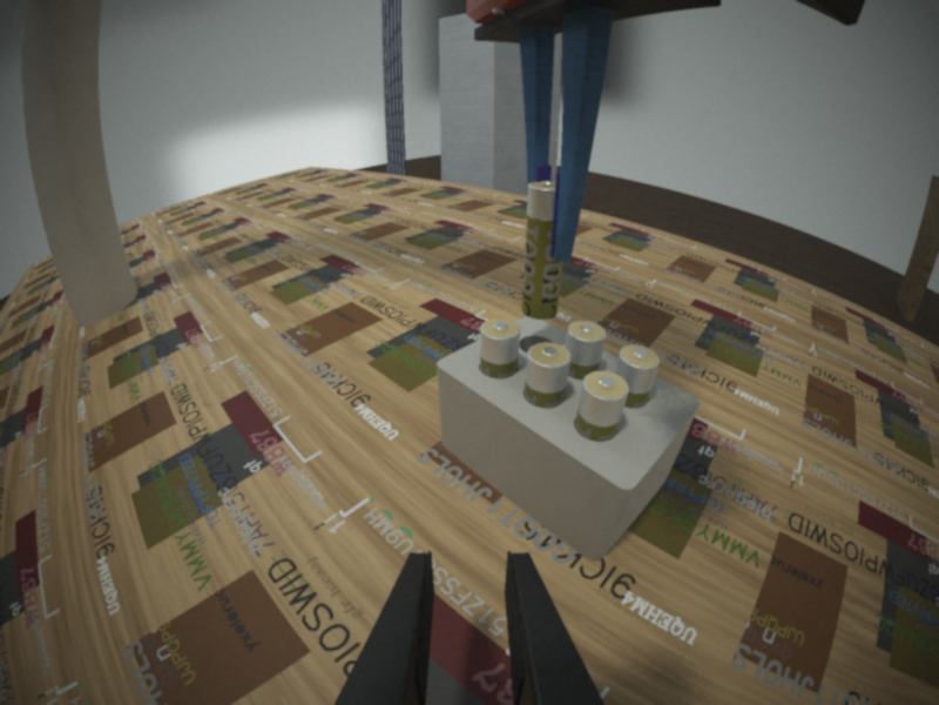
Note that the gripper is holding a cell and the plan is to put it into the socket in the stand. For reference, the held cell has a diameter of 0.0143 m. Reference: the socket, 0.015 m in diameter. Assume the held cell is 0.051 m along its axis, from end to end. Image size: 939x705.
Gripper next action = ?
It's lined up and straight, so slide it straight in.

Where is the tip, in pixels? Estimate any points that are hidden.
(539, 311)

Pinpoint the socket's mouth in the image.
(536, 345)

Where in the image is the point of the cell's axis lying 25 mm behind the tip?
(544, 251)

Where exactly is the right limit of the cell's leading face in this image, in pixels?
(557, 313)

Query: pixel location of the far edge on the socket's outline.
(537, 335)

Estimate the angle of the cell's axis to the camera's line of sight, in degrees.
62

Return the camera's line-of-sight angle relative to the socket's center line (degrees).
58

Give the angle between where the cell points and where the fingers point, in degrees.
0

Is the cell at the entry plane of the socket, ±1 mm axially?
No

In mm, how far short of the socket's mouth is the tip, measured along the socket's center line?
16 mm
